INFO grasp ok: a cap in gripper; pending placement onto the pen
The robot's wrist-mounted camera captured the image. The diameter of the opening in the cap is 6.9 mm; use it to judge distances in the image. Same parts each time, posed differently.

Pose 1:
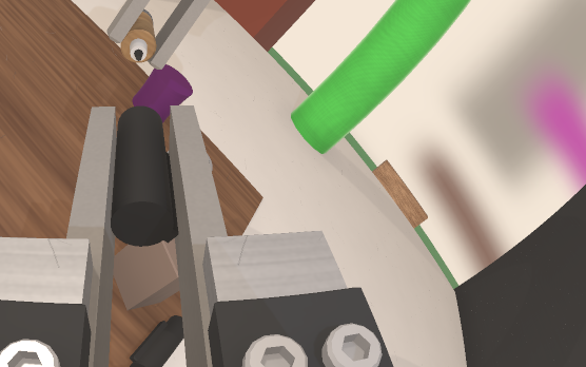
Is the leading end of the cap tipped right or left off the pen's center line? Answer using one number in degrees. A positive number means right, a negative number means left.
0
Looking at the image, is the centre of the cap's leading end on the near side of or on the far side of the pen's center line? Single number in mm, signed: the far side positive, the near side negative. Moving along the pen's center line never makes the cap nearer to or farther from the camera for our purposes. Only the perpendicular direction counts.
0.0
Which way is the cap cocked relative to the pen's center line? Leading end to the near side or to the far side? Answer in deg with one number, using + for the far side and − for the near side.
0
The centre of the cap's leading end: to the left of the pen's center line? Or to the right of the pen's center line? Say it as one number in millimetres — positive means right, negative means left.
0.0
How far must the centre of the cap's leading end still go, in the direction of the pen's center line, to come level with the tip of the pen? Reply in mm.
46.3 mm

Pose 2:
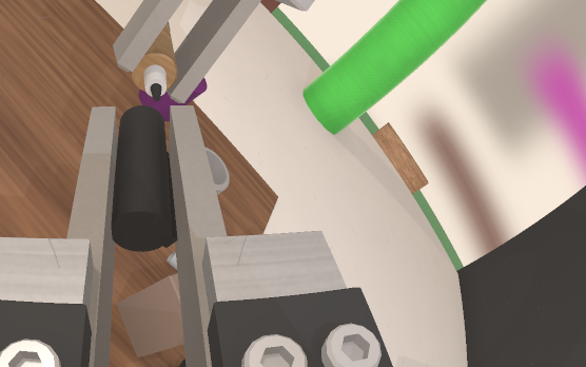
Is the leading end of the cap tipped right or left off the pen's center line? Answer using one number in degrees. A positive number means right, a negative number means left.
1
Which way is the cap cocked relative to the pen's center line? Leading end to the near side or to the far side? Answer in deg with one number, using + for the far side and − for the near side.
3
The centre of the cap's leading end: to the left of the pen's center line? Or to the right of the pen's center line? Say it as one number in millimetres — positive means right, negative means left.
-4.0
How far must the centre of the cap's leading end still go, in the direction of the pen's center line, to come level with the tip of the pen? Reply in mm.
11.1 mm

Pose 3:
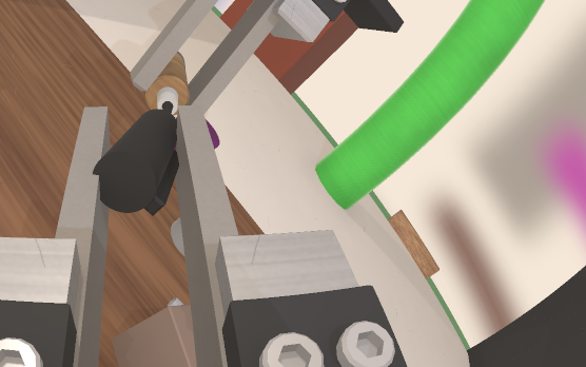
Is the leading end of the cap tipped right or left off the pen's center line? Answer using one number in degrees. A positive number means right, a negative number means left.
8
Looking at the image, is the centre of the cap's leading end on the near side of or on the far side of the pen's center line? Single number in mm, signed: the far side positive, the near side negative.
-1.3
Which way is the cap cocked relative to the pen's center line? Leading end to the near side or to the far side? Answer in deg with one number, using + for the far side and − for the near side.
11
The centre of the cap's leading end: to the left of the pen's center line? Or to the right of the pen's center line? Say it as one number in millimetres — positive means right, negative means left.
-2.4
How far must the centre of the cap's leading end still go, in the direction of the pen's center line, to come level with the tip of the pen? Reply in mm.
13.5 mm

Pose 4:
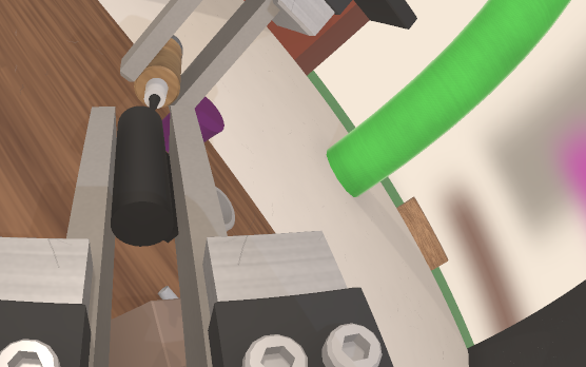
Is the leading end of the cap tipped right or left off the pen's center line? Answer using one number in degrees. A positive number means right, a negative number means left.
-7
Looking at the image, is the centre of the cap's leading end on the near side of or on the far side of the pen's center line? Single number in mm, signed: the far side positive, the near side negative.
0.5
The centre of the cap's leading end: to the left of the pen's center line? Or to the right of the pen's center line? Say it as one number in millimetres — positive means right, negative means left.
-2.2
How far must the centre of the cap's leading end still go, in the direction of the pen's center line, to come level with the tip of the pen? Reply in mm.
9.7 mm

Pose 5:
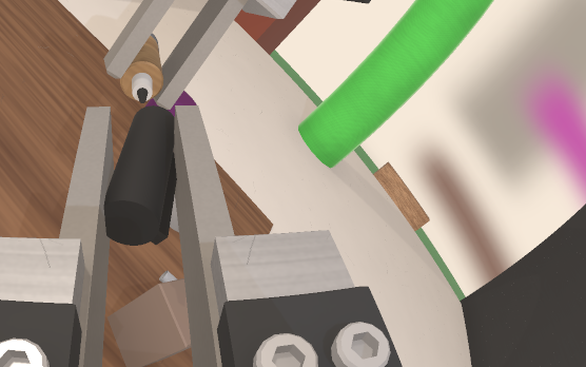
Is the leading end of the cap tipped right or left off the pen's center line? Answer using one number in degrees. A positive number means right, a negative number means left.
10
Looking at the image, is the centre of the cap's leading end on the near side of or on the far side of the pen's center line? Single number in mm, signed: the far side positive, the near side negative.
-1.6
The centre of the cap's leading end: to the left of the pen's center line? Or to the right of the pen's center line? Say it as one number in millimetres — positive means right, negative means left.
2.7
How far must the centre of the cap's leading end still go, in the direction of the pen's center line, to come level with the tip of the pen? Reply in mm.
17.0 mm

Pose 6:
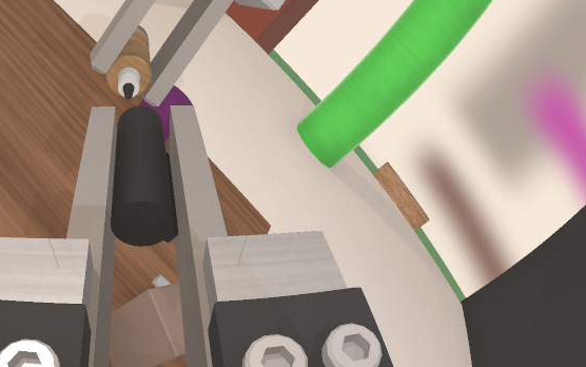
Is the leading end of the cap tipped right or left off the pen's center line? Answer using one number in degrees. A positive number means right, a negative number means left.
0
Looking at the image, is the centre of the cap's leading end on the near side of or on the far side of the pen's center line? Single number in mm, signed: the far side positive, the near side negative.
2.1
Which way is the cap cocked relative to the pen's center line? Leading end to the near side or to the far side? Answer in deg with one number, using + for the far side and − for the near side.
0
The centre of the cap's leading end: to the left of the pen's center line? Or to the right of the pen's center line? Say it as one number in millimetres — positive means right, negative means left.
3.0
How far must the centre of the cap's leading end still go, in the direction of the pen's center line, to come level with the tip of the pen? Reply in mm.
11.7 mm

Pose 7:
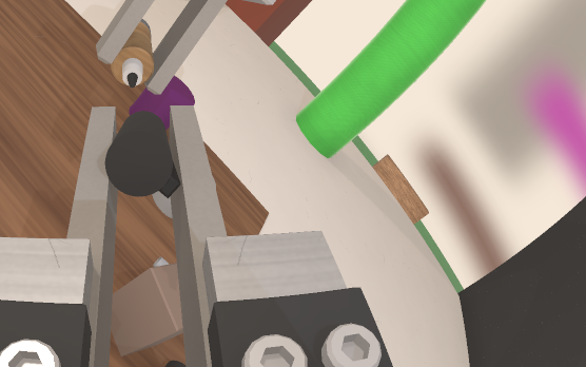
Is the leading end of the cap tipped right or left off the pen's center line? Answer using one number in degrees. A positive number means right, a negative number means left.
2
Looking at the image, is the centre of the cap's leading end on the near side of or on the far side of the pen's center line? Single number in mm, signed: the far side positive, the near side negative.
3.2
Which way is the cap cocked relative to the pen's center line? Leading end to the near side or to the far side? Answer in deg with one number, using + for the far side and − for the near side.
24
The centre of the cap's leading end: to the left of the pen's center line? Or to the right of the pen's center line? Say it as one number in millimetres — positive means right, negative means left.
2.8
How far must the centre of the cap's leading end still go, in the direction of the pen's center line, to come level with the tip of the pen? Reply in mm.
20.6 mm

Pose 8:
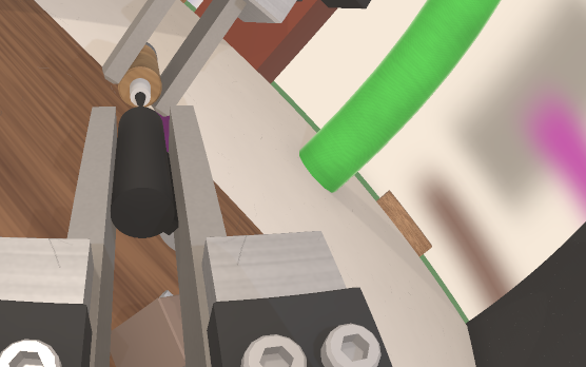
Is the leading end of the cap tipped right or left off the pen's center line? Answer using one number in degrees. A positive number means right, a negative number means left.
0
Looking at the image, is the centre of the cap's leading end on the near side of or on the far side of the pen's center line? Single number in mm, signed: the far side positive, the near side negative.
0.0
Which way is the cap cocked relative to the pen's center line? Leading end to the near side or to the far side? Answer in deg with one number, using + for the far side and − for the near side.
0
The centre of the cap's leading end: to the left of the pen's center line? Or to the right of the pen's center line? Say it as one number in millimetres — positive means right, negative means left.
-0.1
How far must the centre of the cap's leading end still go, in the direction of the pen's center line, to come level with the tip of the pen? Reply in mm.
14.9 mm
